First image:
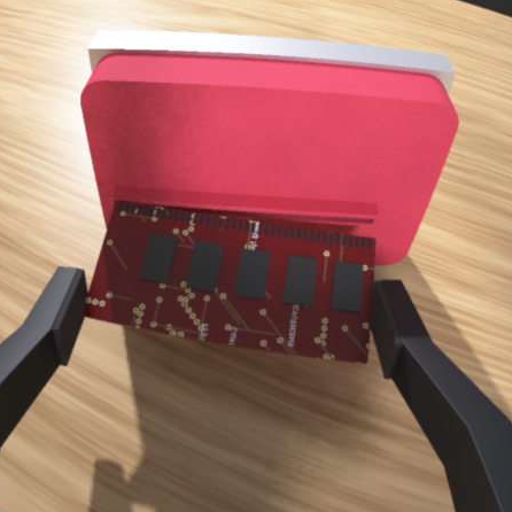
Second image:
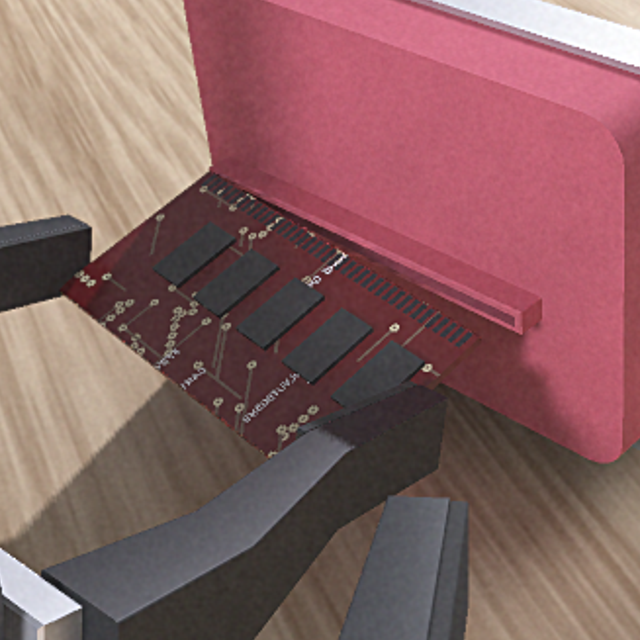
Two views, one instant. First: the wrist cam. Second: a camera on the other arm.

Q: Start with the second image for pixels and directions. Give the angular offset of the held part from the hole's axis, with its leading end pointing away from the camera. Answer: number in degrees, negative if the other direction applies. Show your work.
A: If it were straight, the held part would be seen about 58° from end-on
It's seen about 73° from end-on
Its tail end leans 73 - 58 = 15° away from the camera, so its leading end points toward the camera
So: -15
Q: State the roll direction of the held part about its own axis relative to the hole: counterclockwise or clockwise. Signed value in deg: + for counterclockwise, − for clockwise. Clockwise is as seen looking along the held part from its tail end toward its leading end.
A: 0
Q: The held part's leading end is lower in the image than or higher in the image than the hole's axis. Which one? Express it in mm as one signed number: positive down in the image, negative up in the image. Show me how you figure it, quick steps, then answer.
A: Leading end at (334,248), hole at (351,244)
Gap along the axis ≈ 4.3 mm
Pushed straight in, it lands at (350,238)
Its miss has a component of 5.6 px up in the image
Scale that way ≈ 5.16 px/mm
Offset = 5.6 / 5.16 = 1.1 mm
So: -1.1
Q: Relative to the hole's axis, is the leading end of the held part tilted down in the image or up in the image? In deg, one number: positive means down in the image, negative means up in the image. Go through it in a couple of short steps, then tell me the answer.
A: Leading end at (334,248)
30 mm back along its center line: (213,350)
If it were straight, that would be at (211,322)
The difference has a component of 25.3 px down in the image
At about 5.56 px/mm, that's 25.3 / 5.56 = 4.6 mm
Its tail end leans asin(4.6 / 30) = 9° that way, so its leading end points up in the image
So: -9
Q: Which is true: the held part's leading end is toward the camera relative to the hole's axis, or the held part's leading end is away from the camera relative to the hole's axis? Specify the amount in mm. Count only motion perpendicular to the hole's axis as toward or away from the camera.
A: 0.9 mm toward
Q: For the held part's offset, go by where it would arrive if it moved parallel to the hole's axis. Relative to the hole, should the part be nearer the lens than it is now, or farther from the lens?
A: Farther
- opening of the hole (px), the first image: (244,213)
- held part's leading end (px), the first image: (243,220)
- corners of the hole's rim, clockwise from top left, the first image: (119,202), (370,219), (368,223), (120,207)
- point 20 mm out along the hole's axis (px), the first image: (240,264)
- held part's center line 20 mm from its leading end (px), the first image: (233,281)
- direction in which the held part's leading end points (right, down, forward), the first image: [0.17, -0.84, 0.51]
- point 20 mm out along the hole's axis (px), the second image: (272,292)
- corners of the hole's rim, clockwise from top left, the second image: (215,176), (508,314), (509,324), (217,186)
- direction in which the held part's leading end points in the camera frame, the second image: [0.67, -0.62, 0.42]
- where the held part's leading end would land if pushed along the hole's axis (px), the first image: (244,210)
